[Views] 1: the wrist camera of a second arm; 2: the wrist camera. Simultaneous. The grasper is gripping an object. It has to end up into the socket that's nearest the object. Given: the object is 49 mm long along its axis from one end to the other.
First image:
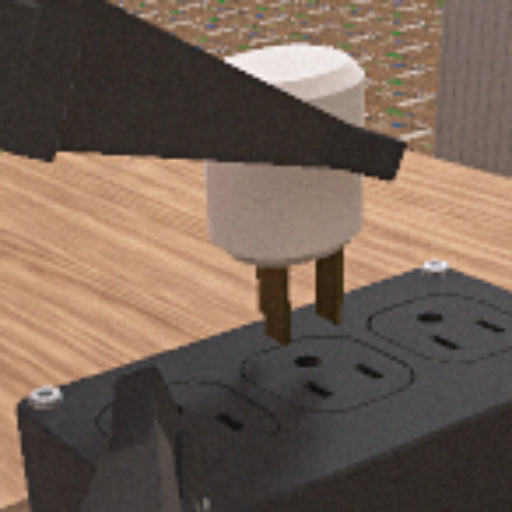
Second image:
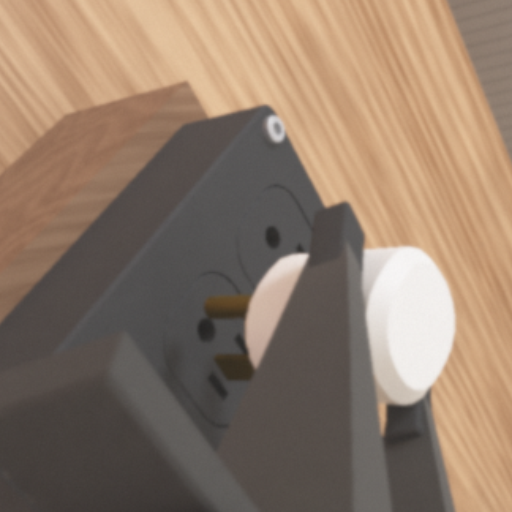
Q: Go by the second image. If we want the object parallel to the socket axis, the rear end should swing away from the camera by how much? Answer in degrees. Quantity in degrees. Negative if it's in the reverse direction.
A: 1
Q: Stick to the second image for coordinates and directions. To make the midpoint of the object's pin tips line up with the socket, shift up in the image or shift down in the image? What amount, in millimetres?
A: Down, 4.5 mm
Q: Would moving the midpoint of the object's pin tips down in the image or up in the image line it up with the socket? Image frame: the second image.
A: Down
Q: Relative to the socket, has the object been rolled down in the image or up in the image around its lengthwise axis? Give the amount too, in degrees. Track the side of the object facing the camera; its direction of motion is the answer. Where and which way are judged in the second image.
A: 0 deg
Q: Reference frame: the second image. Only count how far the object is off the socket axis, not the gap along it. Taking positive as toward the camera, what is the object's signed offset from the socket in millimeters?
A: +7.7 mm
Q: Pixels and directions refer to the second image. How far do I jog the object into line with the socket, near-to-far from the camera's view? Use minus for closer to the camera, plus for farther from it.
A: +7.7 mm
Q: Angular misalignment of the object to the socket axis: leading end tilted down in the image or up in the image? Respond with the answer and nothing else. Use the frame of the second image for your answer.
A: Up
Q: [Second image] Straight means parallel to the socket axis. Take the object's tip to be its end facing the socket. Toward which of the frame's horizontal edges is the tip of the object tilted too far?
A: Toward the top edge
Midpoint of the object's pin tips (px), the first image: (287, 321)
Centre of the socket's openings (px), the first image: (326, 371)
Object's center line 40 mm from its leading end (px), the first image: (282, 115)
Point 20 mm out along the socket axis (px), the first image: (327, 274)
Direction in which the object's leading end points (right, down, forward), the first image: [0.08, 0.80, 0.59]
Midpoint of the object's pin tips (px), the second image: (224, 328)
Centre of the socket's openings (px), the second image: (220, 349)
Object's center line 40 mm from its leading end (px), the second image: (382, 326)
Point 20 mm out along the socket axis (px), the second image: (290, 345)
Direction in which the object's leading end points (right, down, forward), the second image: [-0.84, -0.02, 0.54]
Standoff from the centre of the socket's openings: 8.7 mm
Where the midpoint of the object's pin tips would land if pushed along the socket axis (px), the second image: (193, 331)
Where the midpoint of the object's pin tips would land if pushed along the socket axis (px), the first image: (288, 361)
